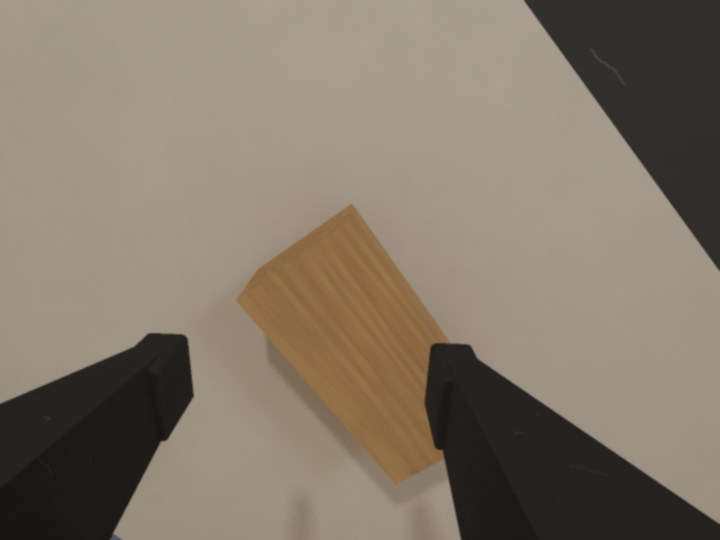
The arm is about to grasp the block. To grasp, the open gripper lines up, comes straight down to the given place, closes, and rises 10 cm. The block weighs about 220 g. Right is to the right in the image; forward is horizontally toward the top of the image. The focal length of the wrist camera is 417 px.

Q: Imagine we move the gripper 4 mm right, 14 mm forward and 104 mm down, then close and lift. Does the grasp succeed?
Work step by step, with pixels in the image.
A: Open fingertips: (280, 220) and (403, 225)
Their height above the table: 24 mm
Way in: clear.
The fingers overlap it by 19 mm from their tips.
They meet a corner or a slope.
That's too steep for friction to hold.
Answer: No.

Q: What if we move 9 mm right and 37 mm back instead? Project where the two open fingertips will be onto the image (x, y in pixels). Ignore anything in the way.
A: (243, 483) and (453, 489)

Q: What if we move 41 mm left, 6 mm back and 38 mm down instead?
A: (113, 319) and (286, 326)
